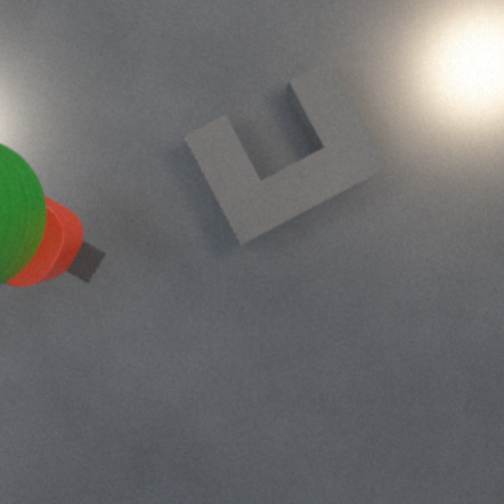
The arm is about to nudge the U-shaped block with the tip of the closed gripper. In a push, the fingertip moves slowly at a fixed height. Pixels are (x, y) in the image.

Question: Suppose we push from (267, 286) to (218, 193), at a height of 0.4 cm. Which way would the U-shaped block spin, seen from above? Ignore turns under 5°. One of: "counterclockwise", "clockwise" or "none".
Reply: clockwise

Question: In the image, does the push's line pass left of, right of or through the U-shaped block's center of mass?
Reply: Left of it

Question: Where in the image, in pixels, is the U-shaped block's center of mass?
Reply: (288, 161)
